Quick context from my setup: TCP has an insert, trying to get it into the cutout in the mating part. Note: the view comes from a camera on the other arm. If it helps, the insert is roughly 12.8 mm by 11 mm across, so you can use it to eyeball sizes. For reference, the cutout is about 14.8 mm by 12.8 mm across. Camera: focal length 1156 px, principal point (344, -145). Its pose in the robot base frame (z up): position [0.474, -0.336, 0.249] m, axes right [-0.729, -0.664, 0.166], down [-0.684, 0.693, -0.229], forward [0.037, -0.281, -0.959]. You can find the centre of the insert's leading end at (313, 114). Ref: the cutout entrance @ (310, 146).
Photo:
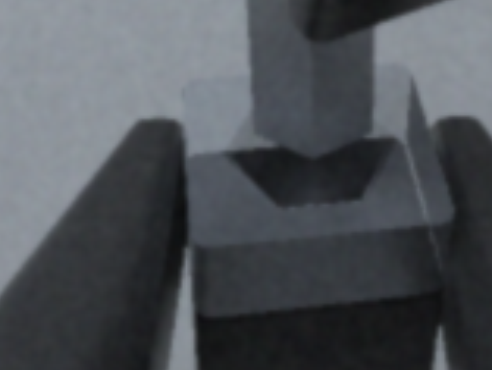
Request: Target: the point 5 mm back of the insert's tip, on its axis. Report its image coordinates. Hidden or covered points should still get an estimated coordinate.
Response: (313, 74)
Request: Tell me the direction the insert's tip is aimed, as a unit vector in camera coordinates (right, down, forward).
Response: [0.00, 0.86, 0.52]
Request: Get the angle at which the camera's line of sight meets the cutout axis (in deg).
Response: 45 degrees
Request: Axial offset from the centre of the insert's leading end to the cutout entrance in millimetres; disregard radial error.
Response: 1.3 mm
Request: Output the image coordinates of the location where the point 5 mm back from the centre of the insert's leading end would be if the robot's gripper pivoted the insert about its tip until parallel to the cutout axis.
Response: (315, 74)
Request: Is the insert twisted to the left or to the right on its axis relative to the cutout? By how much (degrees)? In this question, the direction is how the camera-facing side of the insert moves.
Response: Right, 21 degrees
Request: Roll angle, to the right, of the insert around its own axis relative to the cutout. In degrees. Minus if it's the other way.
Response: 21
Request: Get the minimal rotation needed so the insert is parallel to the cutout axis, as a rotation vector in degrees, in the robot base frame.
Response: [1, -1, -2]
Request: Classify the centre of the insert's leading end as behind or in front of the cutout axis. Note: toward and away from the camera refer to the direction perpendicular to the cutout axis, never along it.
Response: Behind
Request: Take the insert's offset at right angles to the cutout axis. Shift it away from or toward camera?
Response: Toward
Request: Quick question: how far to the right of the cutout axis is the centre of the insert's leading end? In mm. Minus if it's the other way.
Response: 0.2
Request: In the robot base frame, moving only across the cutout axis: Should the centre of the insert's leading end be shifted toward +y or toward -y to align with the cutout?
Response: +y
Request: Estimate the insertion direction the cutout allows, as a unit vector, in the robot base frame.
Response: [-0.54, 0.47, -0.70]
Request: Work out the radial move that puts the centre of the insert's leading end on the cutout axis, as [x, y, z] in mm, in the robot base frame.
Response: [-1.0, 1.9, 2.0]
